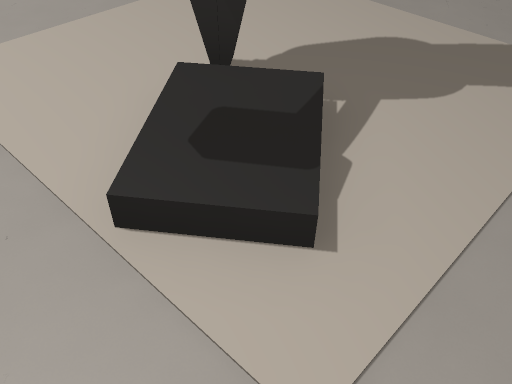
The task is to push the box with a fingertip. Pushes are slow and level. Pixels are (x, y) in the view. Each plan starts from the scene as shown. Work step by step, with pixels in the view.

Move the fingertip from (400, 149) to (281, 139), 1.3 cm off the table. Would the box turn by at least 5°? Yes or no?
Center of mass: (234, 139)
Looking along the push, its line passes 0.1 cm left of the center of mass.
That leaves almost no lever to turn it.
Answer: No

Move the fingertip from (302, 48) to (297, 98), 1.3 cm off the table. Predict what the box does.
Center of mass: (234, 139)
Looking along the push, its line passes 3.2 cm left of the center of mass.
Pushing on the left turns it clockwise.
Answer: It slides, and turns clockwise by about 5° (seen from above).

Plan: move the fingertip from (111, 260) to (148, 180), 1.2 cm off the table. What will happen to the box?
Center of mass: (234, 139)
Looking along the push, its line passes 3.5 cm left of the center of mass.
Pushing on the left turns it clockwise.
Answer: It slides, and turns clockwise by about 10° (seen from above).

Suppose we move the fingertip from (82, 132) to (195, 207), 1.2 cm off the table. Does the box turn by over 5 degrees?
Center of mass: (234, 139)
Looking along the push, its line passes 5.2 cm right of the center of mass.
Pushing on the right turns it counterclockwise.
Answer: Yes.

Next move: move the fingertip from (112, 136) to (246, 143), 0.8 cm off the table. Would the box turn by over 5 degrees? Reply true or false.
Center of mass: (234, 139)
The line of the push goes through the center of mass.
That leaves almost no lever to turn it.
Answer: false

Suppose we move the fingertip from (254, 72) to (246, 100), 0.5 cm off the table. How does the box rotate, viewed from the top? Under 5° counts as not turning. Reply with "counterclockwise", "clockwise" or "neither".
Center of mass: (234, 139)
The line of the push goes through the center of mass.
That leaves almost no lever to turn it.
Answer: neither

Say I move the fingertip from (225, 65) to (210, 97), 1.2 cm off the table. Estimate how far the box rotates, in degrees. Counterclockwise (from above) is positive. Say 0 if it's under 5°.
Center of mass: (234, 139)
Looking along the push, its line passes 2.2 cm right of the center of mass.
Pushing on the right turns it counterclockwise.
Answer: 6

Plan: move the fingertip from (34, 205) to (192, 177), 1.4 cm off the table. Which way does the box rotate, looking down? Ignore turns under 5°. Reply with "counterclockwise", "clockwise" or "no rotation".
Center of mass: (234, 139)
Looking along the push, its line passes 3.1 cm right of the center of mass.
Pushing on the right turns it counterclockwise.
Answer: counterclockwise
